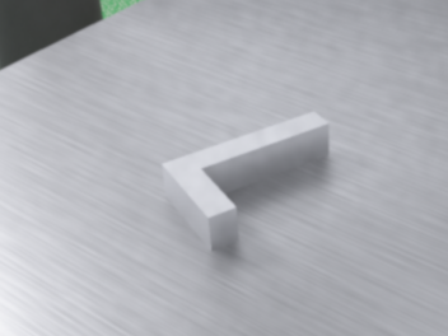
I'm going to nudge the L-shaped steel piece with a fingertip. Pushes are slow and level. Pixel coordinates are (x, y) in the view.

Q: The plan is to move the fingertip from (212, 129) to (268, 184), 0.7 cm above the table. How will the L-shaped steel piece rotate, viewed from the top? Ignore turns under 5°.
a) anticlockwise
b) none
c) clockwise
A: c
